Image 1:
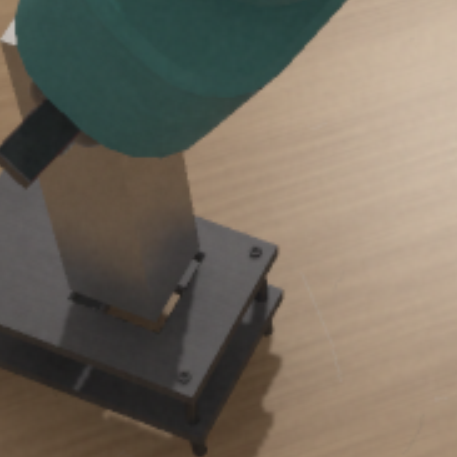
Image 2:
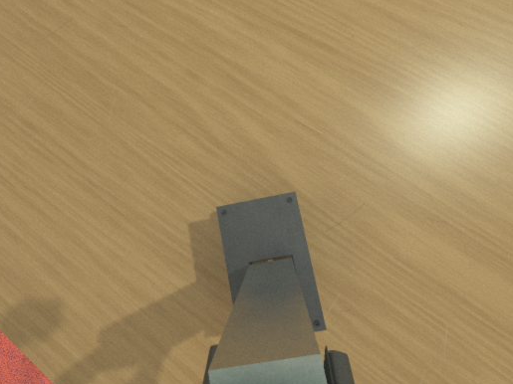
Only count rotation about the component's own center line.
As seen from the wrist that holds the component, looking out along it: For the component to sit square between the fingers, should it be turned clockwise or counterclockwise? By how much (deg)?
clockwise, 11 deg

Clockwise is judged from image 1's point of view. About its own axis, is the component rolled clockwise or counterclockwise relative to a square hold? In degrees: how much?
counterclockwise, 11 deg

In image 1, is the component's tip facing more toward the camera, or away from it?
away

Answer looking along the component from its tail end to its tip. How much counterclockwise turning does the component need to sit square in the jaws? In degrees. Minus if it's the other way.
-11
